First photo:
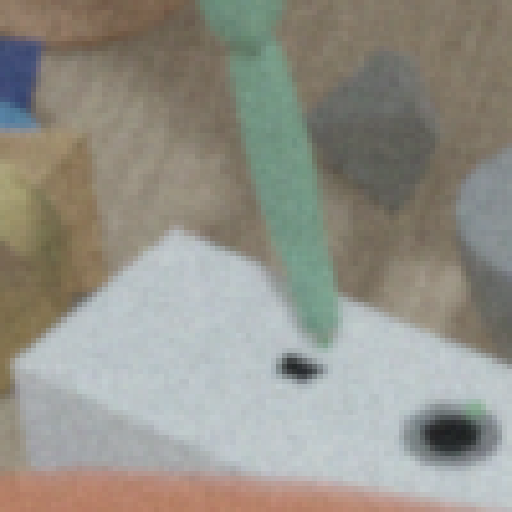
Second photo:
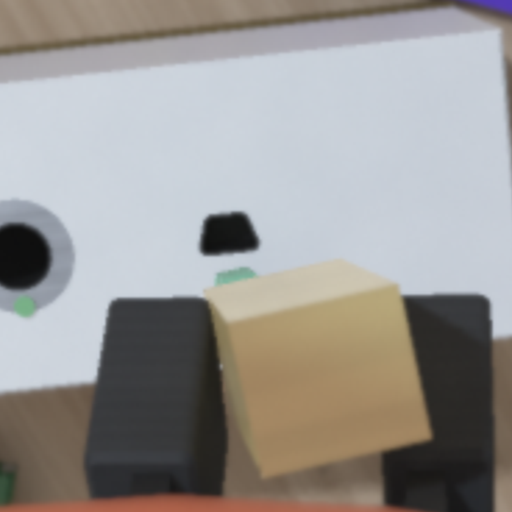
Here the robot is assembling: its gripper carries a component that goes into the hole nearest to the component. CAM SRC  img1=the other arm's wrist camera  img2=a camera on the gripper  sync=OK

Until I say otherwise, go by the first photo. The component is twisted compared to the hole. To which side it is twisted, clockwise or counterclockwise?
Counterclockwise
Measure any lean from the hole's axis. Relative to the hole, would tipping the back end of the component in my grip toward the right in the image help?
Yes
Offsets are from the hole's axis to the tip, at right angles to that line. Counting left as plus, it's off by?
-2.5 mm
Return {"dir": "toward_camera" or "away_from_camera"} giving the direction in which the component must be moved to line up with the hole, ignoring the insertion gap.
{"dir": "toward_camera"}
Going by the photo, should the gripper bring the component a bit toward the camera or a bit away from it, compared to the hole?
A bit toward the camera, 3.6 mm.
